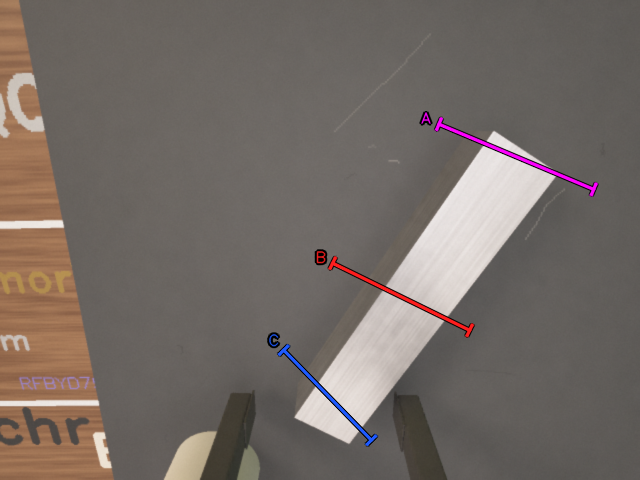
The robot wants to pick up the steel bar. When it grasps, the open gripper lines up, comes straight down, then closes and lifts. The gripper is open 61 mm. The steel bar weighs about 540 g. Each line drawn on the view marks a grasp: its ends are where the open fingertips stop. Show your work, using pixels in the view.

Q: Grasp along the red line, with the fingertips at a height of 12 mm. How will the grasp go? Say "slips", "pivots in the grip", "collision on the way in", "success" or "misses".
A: Open fingertips: (332, 263) and (469, 330)
Way in: clear.
The fingers overlap it by 9 mm from their tips.
Width at the pads: 25 mm
Once gripped, the pads press on it head-on.
Weight: about 540 g
Center of mass: (405, 296), 1 mm horizontally from the middle of where it's gripped
The pads can hold that.
Answer: success
